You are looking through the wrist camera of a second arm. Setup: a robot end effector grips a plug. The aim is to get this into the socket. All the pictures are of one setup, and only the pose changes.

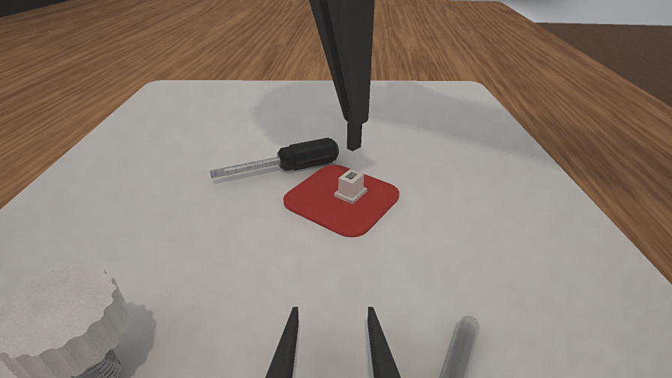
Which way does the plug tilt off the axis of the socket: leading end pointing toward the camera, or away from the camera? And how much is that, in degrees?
0 degrees

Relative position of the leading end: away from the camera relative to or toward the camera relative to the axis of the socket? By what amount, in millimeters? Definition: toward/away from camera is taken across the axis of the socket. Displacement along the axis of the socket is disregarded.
away, 1 mm

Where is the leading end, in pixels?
(353,148)

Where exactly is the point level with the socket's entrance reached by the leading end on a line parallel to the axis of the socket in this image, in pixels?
(352,174)

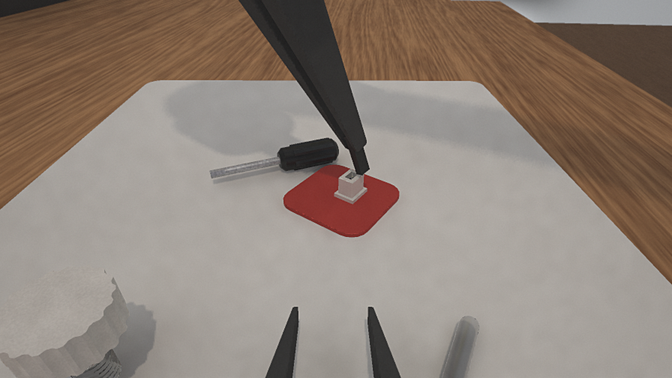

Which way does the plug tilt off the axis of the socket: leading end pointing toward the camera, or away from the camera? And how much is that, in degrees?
toward, 3 degrees

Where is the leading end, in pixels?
(363,171)

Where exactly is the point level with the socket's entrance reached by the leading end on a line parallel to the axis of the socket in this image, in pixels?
(363,175)

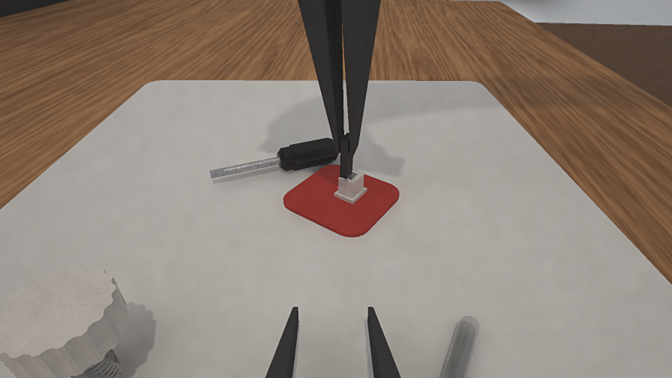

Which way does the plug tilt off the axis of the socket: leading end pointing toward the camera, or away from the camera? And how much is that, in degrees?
away, 4 degrees

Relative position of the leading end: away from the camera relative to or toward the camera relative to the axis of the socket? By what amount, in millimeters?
toward, 6 mm

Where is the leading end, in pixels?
(345,175)

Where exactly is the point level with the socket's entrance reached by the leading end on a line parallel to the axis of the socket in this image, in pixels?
(345,180)

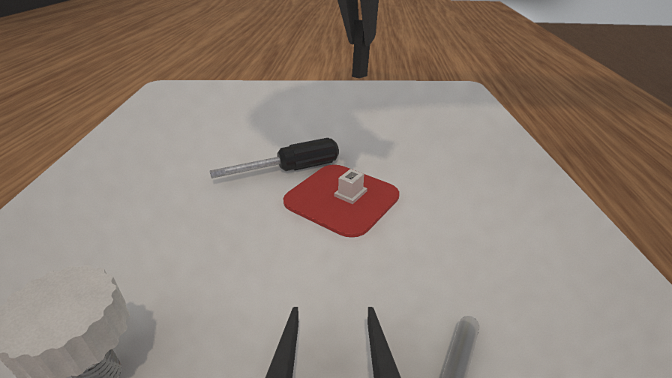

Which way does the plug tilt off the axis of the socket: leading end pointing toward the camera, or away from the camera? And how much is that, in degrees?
toward, 7 degrees

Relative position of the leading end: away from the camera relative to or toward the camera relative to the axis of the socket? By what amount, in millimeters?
toward, 5 mm

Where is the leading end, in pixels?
(359,76)

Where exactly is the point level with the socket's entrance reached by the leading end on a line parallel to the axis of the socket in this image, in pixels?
(354,179)

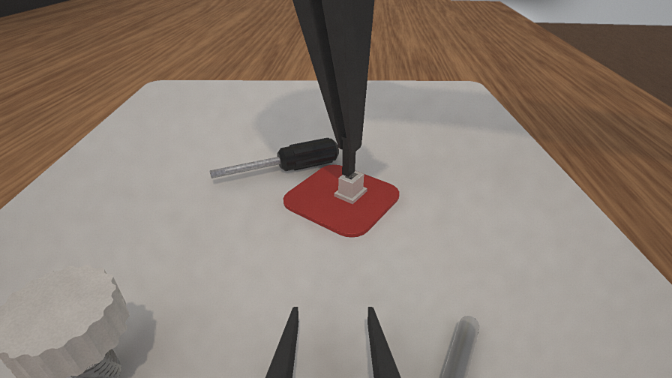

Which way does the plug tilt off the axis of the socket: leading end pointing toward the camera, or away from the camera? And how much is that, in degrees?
0 degrees

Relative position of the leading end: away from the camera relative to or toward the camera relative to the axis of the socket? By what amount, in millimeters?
away, 2 mm

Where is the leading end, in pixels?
(348,173)

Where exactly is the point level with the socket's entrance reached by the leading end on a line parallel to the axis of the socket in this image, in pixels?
(348,174)

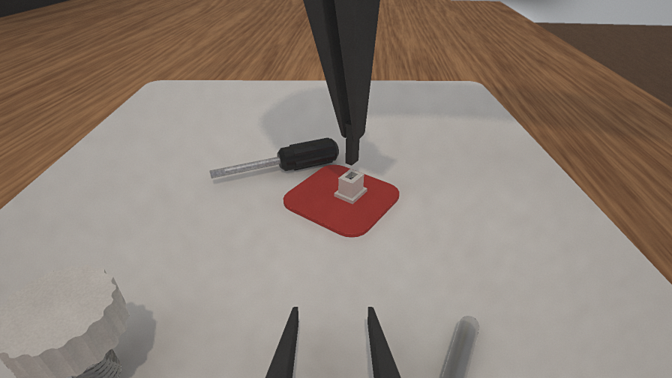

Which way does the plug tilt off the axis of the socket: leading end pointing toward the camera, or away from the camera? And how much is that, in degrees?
0 degrees

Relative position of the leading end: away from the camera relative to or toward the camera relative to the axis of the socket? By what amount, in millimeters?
0 mm

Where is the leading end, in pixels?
(351,162)

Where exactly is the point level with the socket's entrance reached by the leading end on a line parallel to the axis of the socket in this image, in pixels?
(351,175)
